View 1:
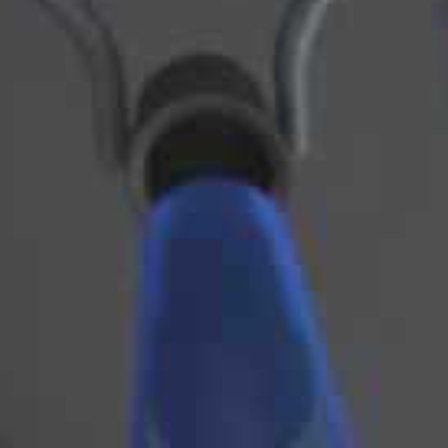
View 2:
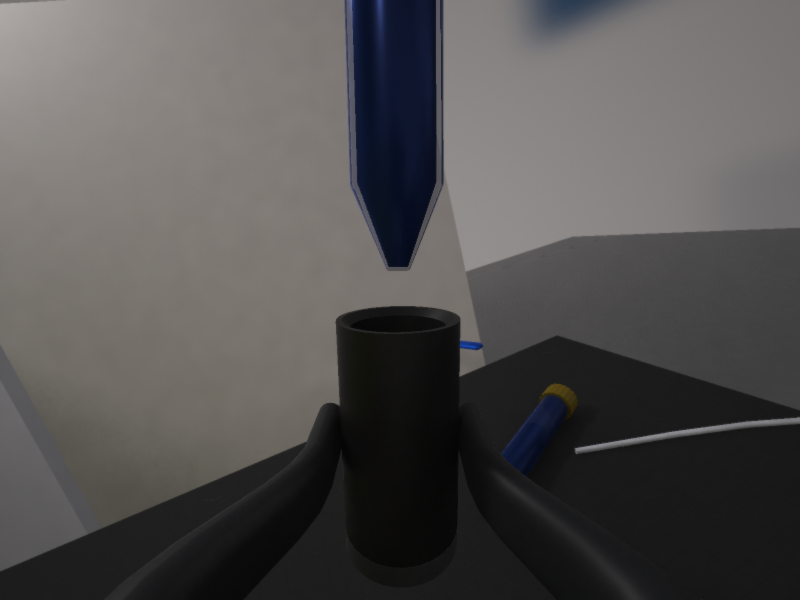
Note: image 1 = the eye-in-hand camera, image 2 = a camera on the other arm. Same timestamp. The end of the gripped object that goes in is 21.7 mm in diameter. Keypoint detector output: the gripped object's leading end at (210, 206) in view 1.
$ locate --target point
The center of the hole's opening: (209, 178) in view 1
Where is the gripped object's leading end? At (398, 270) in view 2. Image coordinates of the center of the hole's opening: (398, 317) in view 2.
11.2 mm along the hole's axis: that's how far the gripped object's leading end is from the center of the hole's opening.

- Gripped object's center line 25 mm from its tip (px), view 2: (396, 162)
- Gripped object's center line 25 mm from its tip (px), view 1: (216, 261)
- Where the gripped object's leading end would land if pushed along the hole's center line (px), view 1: (208, 189)
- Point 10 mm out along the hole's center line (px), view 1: (211, 192)
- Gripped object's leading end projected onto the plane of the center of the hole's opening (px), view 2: (399, 315)

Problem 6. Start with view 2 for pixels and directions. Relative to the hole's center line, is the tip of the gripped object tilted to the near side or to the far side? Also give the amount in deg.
3° to the near side

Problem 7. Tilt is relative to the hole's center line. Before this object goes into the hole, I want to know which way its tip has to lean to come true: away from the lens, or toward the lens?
Away from the lens
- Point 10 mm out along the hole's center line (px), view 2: (397, 275)

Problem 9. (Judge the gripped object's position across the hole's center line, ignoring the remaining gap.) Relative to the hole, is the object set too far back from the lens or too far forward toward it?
Too far back from the lens, 2.0 mm.

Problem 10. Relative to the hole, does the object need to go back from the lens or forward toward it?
Forward toward the lens, 2.0 mm.
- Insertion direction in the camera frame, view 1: [-0.09, -0.23, 0.97]
